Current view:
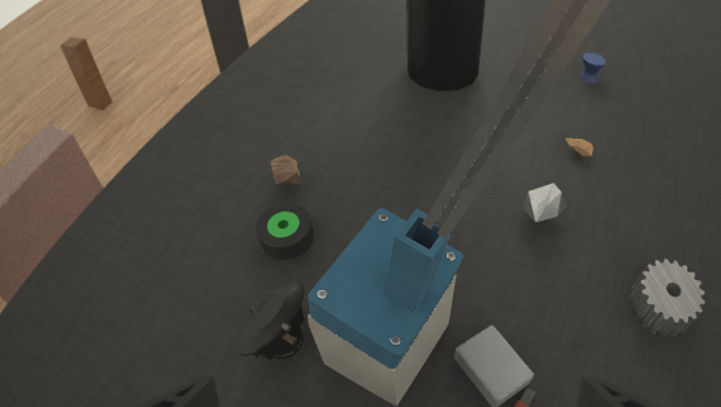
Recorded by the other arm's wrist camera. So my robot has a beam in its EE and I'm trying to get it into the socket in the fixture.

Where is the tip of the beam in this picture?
(440, 221)
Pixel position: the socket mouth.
(424, 232)
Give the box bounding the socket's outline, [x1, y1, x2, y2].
[405, 216, 443, 249]
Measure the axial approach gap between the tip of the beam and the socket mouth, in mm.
12 mm
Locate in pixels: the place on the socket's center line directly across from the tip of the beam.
(429, 215)
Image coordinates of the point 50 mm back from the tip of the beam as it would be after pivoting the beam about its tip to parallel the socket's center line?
(472, 121)
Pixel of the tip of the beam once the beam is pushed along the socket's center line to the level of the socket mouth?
(434, 239)
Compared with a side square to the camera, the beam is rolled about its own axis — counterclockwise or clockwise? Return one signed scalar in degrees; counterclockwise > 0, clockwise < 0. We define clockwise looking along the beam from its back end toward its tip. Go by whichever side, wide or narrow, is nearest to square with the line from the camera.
0
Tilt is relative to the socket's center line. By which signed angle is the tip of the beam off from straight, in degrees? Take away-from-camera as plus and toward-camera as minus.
+2°
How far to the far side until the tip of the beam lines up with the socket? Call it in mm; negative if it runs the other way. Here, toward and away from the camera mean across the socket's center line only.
+1
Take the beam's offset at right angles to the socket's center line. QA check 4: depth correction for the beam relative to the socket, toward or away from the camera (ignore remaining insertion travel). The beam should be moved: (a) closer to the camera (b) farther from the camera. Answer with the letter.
b
